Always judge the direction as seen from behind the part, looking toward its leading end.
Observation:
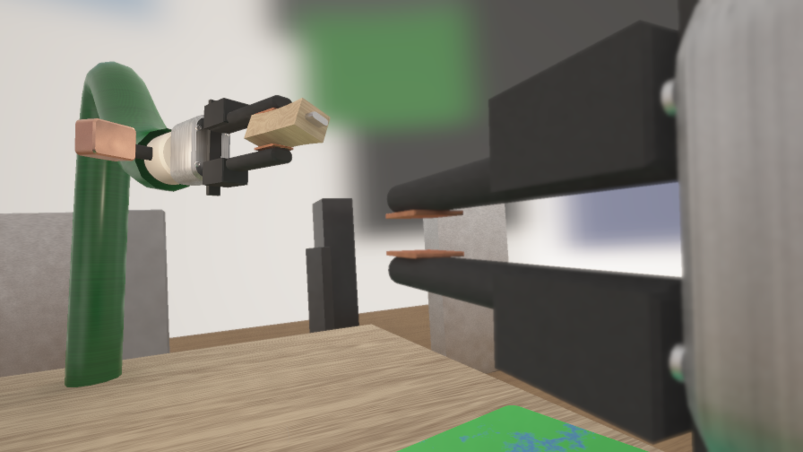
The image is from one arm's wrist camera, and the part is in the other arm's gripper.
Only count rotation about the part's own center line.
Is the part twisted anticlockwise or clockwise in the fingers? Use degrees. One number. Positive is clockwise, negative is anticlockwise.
-18

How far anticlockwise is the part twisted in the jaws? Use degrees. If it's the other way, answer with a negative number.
18
